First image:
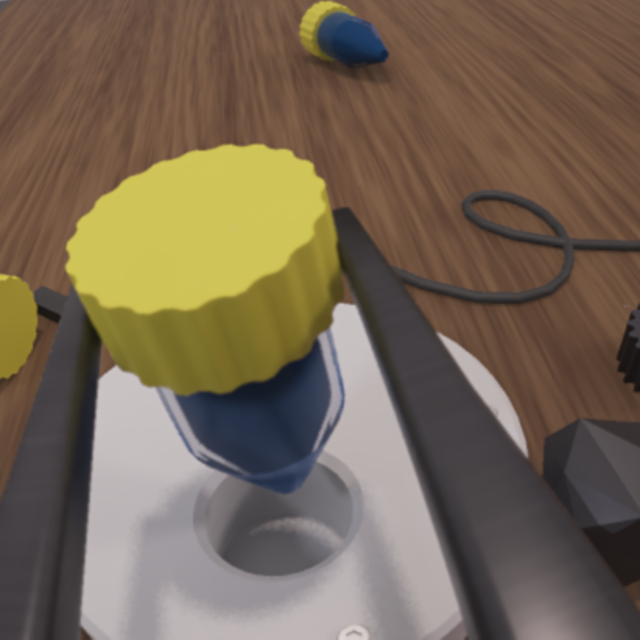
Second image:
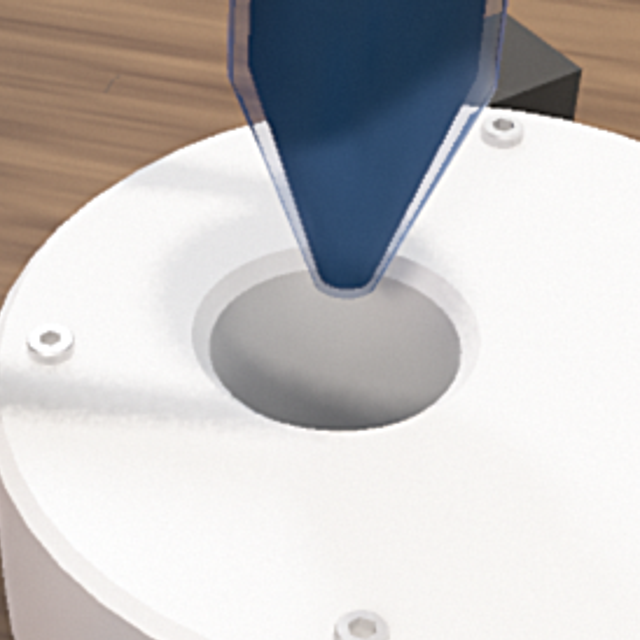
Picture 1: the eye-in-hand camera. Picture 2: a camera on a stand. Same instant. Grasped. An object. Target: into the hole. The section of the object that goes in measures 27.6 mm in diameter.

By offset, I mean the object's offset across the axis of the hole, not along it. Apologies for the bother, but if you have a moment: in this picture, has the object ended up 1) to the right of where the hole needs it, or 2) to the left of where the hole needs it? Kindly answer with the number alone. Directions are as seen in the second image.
1
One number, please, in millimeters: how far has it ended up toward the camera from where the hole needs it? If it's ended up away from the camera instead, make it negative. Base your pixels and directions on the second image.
+3 mm
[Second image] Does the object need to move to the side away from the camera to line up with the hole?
Yes
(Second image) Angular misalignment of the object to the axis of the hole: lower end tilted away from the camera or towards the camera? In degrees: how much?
towards, 7 degrees
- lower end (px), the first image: (287, 478)
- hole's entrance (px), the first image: (278, 508)
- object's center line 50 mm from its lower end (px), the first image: (221, 298)
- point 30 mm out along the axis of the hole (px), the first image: (266, 422)
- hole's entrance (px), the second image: (335, 333)
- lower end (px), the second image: (345, 282)
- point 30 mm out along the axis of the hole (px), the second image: (350, 108)
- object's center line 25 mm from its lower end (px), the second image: (361, 69)
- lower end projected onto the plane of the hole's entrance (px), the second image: (340, 348)
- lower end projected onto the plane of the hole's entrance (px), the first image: (289, 502)
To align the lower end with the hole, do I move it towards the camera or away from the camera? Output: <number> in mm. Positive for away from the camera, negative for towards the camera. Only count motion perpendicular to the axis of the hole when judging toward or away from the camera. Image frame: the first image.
-1
